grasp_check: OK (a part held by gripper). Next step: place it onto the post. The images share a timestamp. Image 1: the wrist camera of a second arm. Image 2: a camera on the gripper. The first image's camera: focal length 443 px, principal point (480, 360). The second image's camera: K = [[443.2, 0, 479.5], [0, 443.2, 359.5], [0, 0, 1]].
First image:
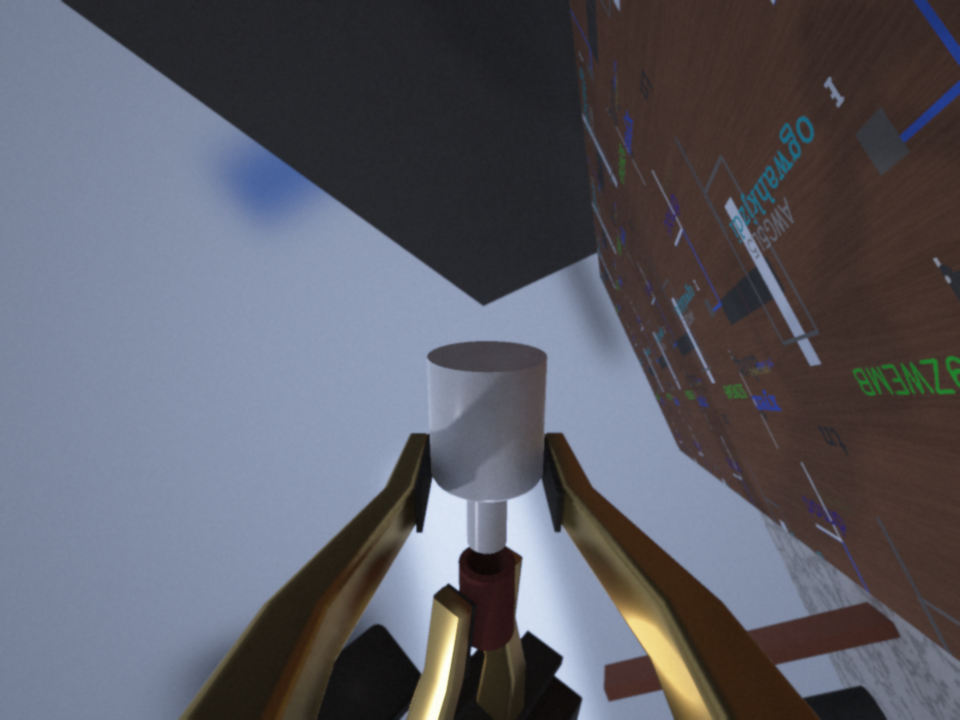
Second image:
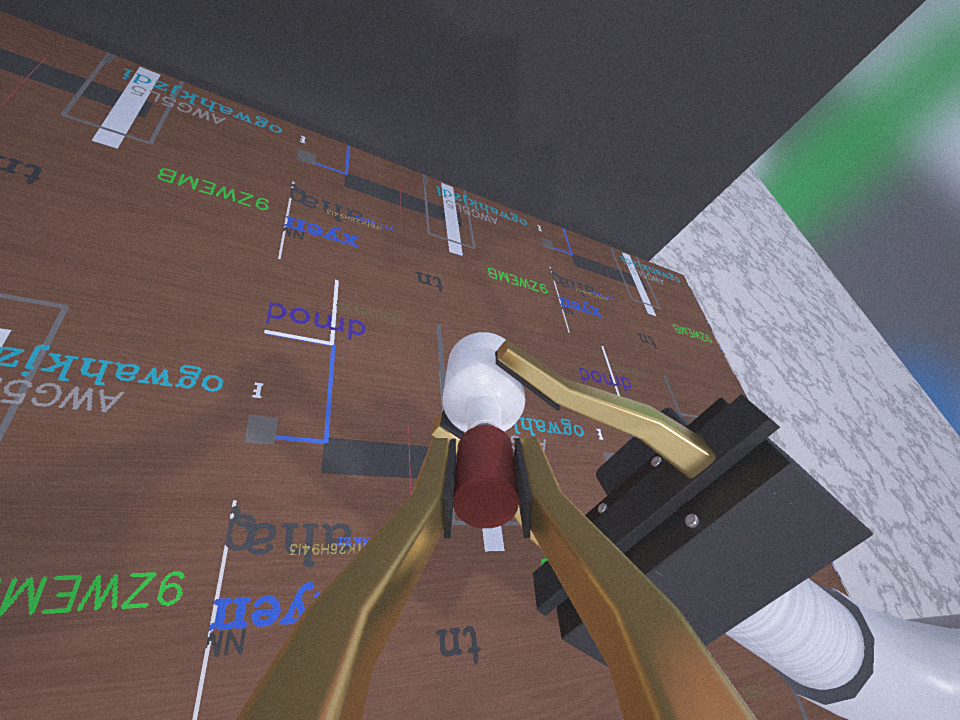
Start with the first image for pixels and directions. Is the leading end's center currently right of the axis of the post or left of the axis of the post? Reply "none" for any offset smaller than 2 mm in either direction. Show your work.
Leading end at (486, 560), post at (486, 540)
Gap along the axis ≈ 7.0 mm
Pushed straight on, it lands at (486, 540)
Its miss has a component of 0.0 px left
Scale that way ≈ 3.41 px/mm
Offset = 0.0 / 3.41 = 0.0 mm
=> none
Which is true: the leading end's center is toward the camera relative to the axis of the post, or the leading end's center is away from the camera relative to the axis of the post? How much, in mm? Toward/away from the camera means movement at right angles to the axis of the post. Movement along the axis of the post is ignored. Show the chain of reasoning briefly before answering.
The first image: leading end at (486, 560), post at (486, 540)
The second image: leading end at (485, 448), post at (484, 435)
Let g be the gap along the axis, d the offset away from the first image's camera, and s the offset to the right in the first image
s ≈ 0.0 mm
In the first image it looks 5.5 mm out along the axis: 0.79 g - 0.61 d = 5.5
In the second image it looks 0.0 mm across the axis (right is positive): -0.77 d - 0.63 s = 0.0
Solving: g = 7.0 mm, d = 0.0 mm
=> 0.0 mm
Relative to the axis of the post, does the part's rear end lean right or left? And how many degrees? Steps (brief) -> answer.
Leading end at (486, 560)
20 mm back along its center line: (486, 614)
If it were straight, that would be at (486, 614)
The difference has a component of 0.2 px right
At about 3.23 px/mm, that's 0.2 / 3.23 = 0.1 mm
Its rear end leans asin(0.1 / 20) = 0° that way
=> 0 degrees
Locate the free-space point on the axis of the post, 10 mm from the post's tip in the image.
(486, 568)
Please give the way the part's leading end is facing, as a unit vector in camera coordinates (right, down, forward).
[-0.01, -0.96, -0.27]
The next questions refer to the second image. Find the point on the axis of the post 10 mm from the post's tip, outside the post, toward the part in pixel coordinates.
(485, 454)
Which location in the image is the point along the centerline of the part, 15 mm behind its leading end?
(485, 479)
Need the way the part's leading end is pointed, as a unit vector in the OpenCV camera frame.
[0.00, -0.40, 0.92]
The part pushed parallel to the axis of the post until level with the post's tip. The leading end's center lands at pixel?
(484, 435)
